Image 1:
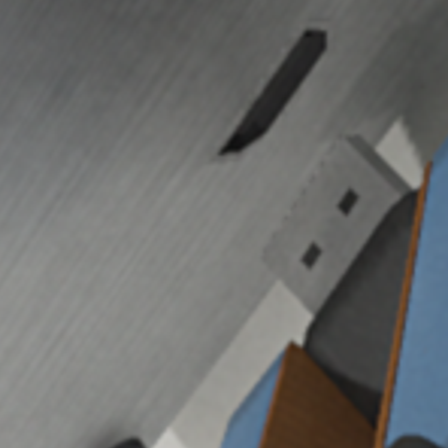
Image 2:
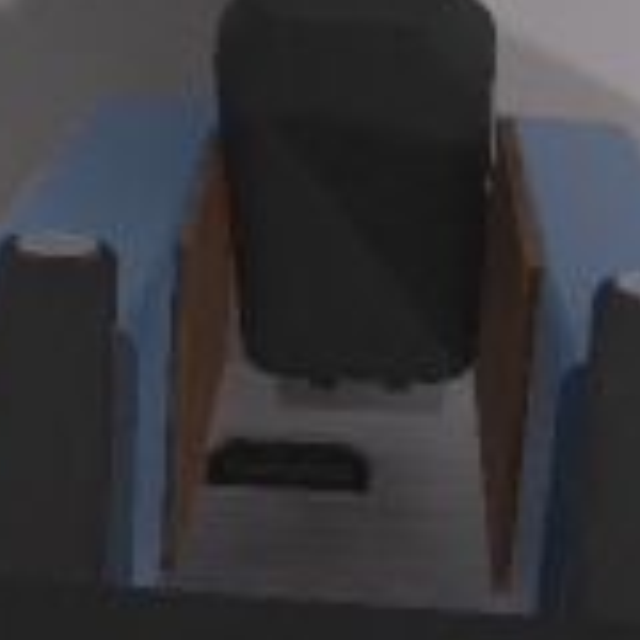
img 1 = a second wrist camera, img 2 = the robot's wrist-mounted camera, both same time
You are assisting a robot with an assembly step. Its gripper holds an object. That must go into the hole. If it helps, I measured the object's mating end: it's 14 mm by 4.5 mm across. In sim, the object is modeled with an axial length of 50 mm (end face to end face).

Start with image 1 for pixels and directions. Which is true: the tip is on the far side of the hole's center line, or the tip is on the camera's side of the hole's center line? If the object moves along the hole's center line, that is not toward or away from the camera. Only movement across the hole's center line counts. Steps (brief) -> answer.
Image 1: tip at (314, 194), hole at (278, 92)
Image 2: tip at (362, 390), hole at (287, 464)
Let g be the gap along the axis, d the offset away from image 1's camera, and s the offset to the right in image 1
s ≈ -3.3 mm
In image 1 it looks 8.7 mm out along the axis: 0.89 g + 0.45 d + 0.01 s = 8.7
In image 2 it looks 6.2 mm across the axis (right is positive): 0.53 d - 0.85 s = 6.2
Solving: g = 6.6 mm, d = 6.4 mm
=> Far side
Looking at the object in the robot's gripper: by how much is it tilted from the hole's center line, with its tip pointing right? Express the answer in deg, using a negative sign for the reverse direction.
-3
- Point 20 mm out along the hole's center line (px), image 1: (422, 259)
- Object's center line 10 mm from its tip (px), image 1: (387, 271)
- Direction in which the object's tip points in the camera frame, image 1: [-0.68, -0.66, 0.33]
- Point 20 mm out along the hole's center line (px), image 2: (291, 335)
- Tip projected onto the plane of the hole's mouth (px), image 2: (359, 430)
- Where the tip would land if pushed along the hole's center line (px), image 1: (270, 142)
